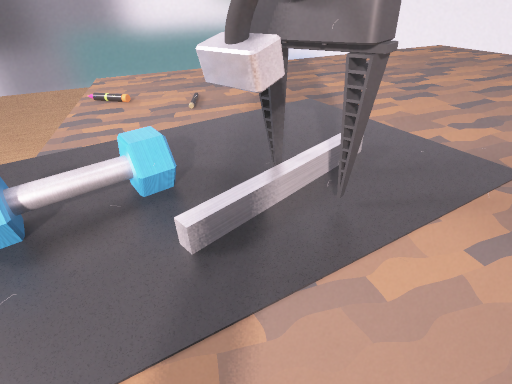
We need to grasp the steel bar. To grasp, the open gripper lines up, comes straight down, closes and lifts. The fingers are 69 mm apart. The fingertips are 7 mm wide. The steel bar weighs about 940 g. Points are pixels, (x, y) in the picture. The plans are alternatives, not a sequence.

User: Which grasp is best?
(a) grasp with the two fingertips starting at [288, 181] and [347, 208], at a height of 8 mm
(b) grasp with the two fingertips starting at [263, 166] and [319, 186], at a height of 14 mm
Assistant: (b)

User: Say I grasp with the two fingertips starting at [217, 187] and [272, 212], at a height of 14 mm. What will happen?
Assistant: It swings in the fingers, since they grip too far from its center of mass.

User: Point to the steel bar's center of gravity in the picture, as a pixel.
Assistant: [289, 176]

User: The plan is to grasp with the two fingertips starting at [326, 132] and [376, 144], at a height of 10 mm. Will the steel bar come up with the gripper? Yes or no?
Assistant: No

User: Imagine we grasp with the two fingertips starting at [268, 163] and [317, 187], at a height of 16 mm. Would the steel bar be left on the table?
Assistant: No.

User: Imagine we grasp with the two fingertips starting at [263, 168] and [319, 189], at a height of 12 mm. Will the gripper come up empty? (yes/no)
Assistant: no

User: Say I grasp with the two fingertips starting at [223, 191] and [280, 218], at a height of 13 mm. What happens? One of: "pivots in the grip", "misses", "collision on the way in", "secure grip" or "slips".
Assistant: pivots in the grip

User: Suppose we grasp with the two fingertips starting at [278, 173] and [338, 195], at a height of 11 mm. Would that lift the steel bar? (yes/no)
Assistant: yes
